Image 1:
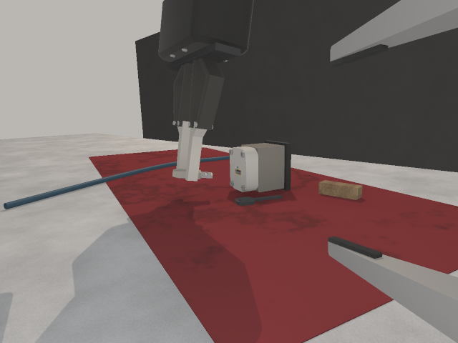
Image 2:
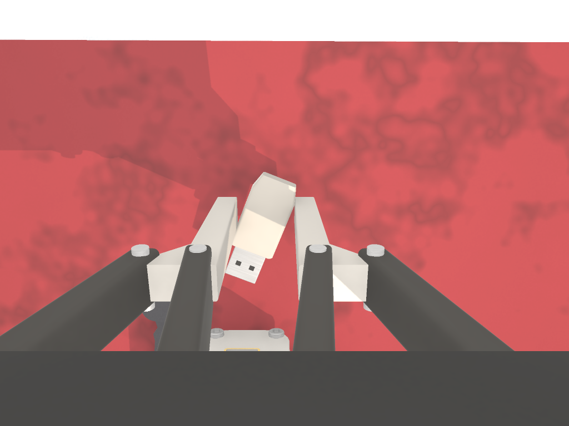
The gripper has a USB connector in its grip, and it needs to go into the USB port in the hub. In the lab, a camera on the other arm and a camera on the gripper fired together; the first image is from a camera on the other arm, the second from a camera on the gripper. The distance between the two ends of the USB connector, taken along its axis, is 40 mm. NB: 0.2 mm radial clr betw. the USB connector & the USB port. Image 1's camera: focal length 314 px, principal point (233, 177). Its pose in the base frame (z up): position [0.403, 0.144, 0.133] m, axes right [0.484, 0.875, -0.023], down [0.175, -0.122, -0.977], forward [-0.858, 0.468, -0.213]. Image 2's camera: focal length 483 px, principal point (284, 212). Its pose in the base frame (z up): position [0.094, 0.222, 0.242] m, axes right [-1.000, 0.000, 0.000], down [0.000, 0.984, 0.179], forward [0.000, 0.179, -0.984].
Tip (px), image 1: (212, 175)
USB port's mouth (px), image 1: (238, 172)
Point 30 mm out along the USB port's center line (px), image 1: (213, 175)
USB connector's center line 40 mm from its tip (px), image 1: (173, 172)
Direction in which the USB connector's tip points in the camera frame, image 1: [0.99, 0.06, 0.14]
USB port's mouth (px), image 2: (241, 352)
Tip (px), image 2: (240, 276)
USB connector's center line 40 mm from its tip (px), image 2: (279, 180)
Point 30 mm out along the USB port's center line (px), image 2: (240, 278)
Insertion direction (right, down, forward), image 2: [0.00, 0.98, 0.18]
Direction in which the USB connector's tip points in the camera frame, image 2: [-0.37, 0.89, 0.27]
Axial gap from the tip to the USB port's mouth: 30.9 mm
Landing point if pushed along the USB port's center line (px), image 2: (241, 352)
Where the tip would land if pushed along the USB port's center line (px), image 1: (238, 171)
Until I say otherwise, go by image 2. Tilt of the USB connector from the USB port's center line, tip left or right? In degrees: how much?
Left, 21°
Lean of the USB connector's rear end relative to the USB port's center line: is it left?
No
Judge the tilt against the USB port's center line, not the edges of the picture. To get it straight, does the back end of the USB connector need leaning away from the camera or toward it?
Away from the camera
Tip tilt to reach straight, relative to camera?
9° toward the camera.
